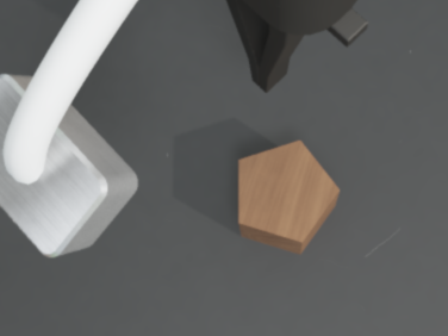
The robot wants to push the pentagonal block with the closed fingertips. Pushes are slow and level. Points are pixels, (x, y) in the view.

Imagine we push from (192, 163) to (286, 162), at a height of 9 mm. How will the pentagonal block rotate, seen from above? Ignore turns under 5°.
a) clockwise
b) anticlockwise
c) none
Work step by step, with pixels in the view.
In the view, it goes mostly right.
The center of mass is at (283, 198).
The push's line passes above the center of mass.
Pushing right, above the center of mass, turns it clockwise.
Answer: a
